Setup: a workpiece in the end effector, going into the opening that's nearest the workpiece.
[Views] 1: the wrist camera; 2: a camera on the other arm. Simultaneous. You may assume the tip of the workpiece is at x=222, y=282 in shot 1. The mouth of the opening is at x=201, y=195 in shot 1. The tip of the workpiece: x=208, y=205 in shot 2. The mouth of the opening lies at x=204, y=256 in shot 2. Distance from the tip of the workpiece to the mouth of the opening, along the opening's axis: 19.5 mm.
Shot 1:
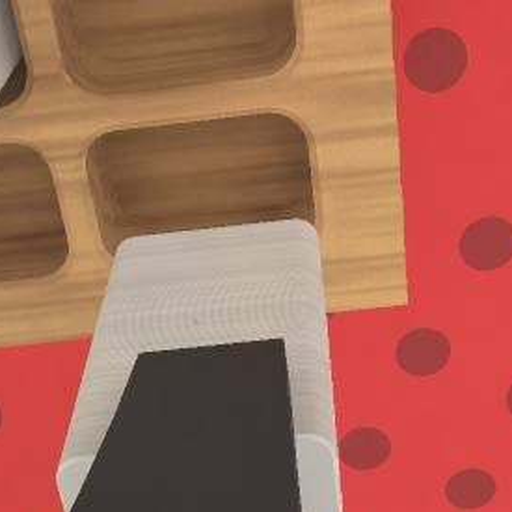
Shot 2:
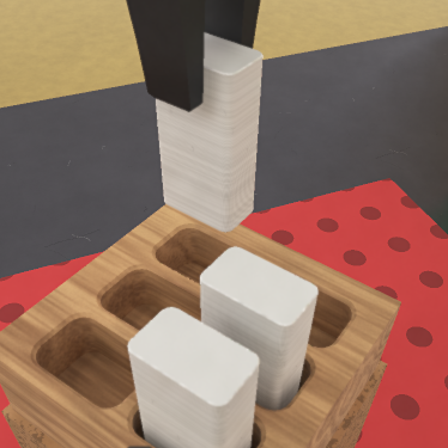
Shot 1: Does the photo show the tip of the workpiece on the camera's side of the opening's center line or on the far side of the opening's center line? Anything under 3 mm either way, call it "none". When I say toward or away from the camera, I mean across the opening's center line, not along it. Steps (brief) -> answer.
Shot 1: tip at x=222, y=282, opening at x=201, y=195
Shot 2: tip at x=208, y=205, opening at x=204, y=256
Let g be the gap along the axis, d the offset away from shot 1's camera, and s the offset to the right in shot 1
s ≈ 4.7 mm
In shot 1 it looks 12.5 mm out along the axis: 0.38 g + 0.93 d - 0.03 s = 12.5
In shot 2 it looks 19.0 mm out along the axis: 0.72 g + 0.43 d + 0.55 s = 19.0
Solving: g = 19.4 mm, d = 5.7 mm
Answer: Far side

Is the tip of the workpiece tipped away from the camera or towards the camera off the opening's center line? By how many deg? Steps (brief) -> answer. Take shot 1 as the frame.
If it were straight, the workpiece would be seen about 26° from end-on
It's seen about 26° from end-on
Its rear end leans 26 - 26 = 0°
Answer: 0°

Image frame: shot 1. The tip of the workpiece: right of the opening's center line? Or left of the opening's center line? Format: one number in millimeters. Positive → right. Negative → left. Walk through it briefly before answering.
Tip at x=222, y=282, opening at x=201, y=195
Gap along the axis ≈ 19.5 mm
Pushed straight in, it lands at x=226, y=230
Its miss has a component of 28.2 px right
Scale that way ≈ 6.0 px/mm
Offset = 28.2 / 6.0 = 4.7 mm
Answer: 4.7
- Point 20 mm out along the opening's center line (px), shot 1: x=195, y=246
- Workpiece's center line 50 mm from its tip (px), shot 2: x=206, y=78
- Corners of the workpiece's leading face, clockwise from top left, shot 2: x=160, y=202, x=191, y=178, x=256, y=208, x=227, y=235
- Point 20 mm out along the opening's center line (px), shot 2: x=204, y=216
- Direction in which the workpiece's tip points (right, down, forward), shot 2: [-0.04, 0.68, 0.73]
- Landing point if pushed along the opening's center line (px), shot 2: x=208, y=243
